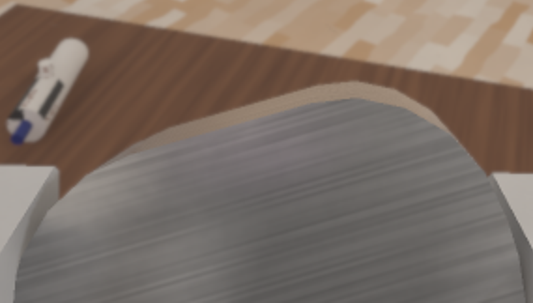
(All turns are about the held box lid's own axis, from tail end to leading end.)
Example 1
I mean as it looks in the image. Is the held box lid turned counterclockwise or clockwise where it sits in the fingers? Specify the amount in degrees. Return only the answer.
counterclockwise, 17 deg

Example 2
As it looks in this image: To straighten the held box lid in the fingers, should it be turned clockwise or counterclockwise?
clockwise
